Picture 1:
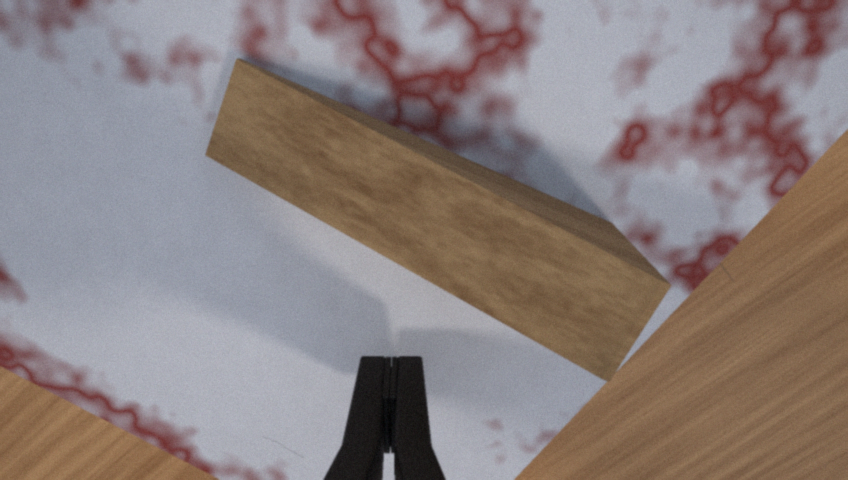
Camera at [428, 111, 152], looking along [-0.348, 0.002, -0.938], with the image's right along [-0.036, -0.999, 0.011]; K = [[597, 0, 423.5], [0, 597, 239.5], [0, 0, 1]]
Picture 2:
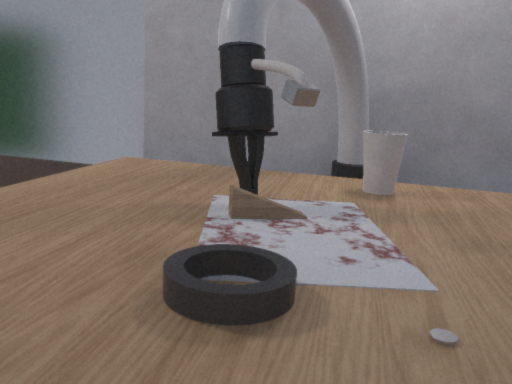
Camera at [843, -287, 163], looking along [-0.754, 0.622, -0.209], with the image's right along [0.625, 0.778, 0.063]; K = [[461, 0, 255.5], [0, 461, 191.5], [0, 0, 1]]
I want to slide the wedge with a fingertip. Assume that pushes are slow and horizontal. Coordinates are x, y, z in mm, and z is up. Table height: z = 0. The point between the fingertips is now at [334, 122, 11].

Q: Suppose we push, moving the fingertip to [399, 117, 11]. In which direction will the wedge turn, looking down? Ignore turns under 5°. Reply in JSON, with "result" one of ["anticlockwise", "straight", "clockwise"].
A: {"result": "clockwise"}

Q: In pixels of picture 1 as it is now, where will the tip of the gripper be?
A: [395, 151]
